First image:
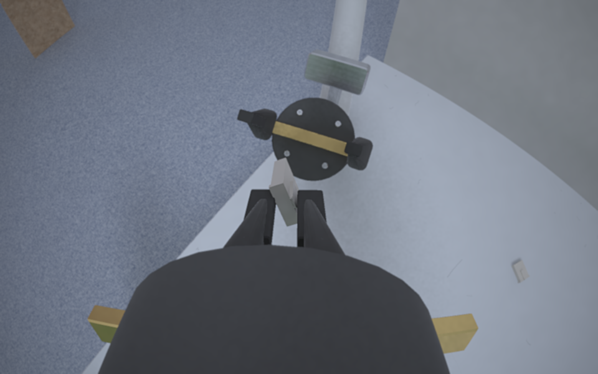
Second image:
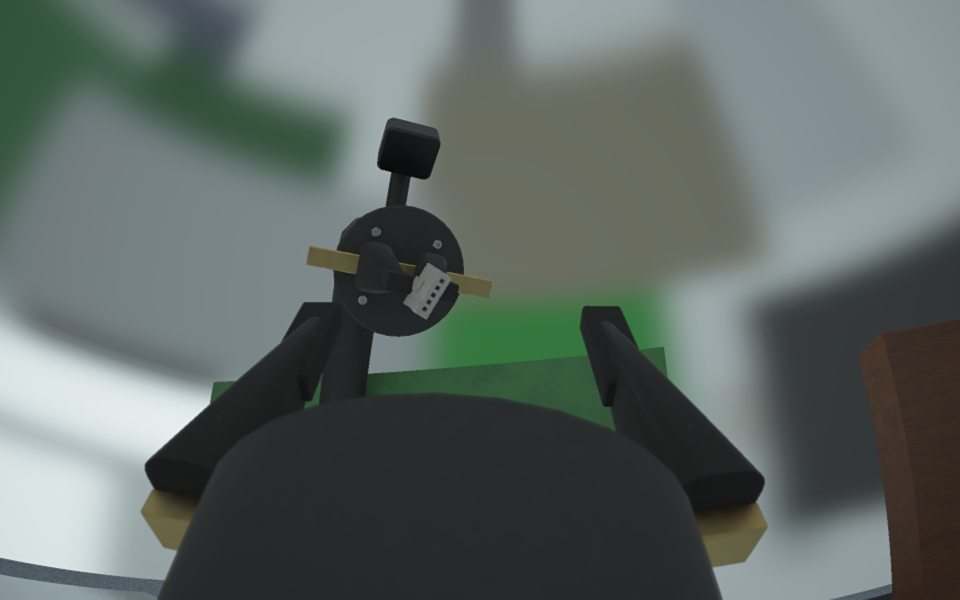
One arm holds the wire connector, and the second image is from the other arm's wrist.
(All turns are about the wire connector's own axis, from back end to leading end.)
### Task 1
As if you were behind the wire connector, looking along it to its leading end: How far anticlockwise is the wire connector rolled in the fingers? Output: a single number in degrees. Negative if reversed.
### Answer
20.7
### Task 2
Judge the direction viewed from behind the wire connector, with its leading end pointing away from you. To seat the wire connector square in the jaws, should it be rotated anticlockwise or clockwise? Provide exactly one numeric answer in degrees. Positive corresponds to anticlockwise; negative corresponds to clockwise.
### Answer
-20.7
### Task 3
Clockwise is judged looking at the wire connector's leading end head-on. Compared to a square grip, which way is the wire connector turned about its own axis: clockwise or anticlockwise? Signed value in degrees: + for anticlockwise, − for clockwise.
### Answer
-20.7
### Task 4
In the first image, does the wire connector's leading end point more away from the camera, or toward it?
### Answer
away
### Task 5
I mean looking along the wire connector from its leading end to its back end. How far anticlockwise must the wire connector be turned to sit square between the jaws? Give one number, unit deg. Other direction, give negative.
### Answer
20.7
